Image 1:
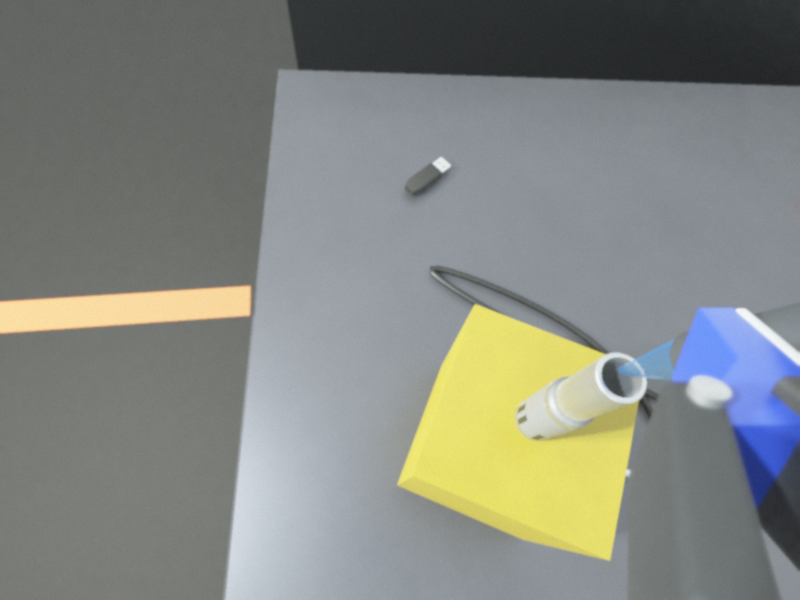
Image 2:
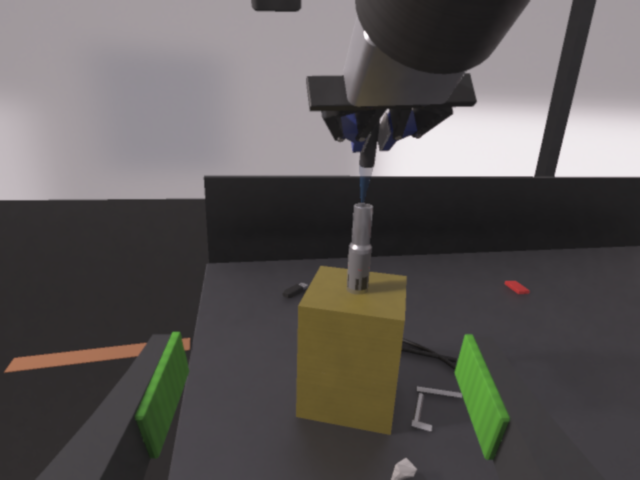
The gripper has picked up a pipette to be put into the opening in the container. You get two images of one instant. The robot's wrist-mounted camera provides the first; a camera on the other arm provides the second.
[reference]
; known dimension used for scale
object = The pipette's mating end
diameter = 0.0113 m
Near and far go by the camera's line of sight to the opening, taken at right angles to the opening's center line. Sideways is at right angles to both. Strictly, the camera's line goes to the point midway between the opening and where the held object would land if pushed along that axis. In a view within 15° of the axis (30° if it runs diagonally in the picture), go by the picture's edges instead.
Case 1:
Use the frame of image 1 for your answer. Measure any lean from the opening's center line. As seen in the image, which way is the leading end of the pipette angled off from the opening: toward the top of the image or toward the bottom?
top

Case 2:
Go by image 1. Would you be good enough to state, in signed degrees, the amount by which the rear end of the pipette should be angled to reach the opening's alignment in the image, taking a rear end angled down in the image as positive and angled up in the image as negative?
-9°

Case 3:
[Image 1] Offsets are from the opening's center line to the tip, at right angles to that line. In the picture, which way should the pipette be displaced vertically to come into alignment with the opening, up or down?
Down

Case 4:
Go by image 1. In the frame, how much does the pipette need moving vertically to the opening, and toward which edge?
1.5 mm, toward the bottom edge

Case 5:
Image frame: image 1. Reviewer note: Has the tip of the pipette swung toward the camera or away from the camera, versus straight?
The tip has swung 5° away from the camera.

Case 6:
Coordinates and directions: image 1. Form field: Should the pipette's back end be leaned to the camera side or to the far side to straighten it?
The back end should be leaned 5° to the far side.

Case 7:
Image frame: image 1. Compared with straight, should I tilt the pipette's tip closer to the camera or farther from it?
Closer to the camera.
